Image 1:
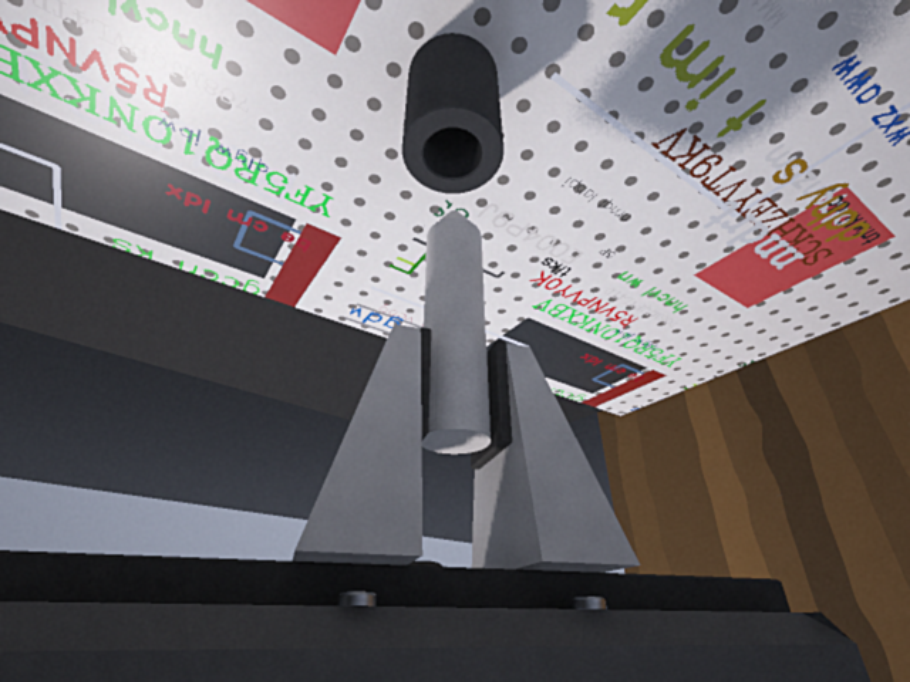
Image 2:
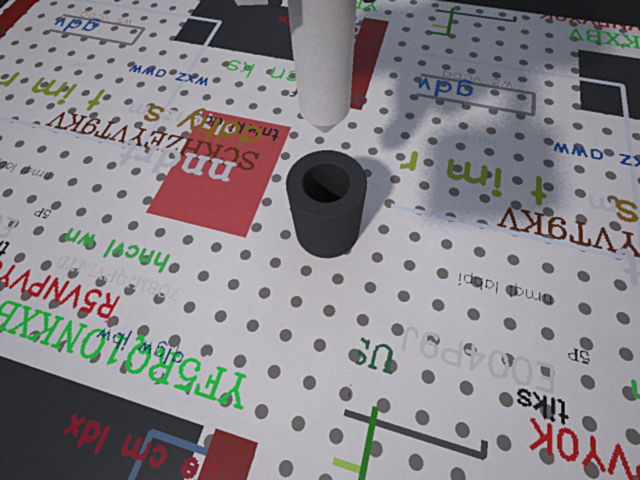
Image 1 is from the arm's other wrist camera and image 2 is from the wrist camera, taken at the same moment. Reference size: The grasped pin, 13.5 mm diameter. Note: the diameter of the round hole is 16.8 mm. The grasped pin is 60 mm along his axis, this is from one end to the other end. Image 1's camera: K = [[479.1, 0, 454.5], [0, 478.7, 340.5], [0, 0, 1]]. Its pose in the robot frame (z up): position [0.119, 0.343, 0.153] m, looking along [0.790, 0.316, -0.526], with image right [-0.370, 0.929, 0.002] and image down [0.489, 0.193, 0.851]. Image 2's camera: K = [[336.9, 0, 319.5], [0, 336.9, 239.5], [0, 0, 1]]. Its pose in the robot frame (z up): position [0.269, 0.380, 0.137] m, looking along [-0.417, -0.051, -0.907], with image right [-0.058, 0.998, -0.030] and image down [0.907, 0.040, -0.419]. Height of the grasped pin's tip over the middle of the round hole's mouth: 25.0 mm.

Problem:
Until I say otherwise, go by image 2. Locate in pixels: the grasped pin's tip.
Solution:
(325, 128)
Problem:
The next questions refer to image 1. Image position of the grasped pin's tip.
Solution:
(454, 214)
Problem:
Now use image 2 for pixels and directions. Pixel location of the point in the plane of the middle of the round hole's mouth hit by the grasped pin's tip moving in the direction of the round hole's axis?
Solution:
(326, 179)
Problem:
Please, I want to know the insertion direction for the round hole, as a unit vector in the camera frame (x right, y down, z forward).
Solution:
[0.03, 0.42, 0.91]
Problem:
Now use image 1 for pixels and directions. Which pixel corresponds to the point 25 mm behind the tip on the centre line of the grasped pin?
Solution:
(454, 293)
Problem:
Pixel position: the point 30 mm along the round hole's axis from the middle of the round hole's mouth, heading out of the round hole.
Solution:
(453, 232)
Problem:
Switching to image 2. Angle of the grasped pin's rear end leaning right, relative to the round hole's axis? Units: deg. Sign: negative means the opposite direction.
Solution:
0
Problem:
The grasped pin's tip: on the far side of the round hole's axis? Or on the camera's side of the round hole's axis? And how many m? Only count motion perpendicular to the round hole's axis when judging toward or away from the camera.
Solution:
0.0011 m to the far side
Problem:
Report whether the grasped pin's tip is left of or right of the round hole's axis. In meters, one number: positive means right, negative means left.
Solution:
0.0000
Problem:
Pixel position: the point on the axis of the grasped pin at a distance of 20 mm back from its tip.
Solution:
(323, 67)
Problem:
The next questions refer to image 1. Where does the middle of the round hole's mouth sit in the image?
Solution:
(452, 154)
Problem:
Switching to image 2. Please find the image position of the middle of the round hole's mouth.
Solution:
(326, 181)
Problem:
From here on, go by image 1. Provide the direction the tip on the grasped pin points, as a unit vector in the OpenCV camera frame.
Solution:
[0.00, -0.85, 0.53]
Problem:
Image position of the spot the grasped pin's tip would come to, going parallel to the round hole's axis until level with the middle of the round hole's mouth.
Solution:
(454, 151)
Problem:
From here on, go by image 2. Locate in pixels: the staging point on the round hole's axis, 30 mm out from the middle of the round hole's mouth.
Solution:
(324, 118)
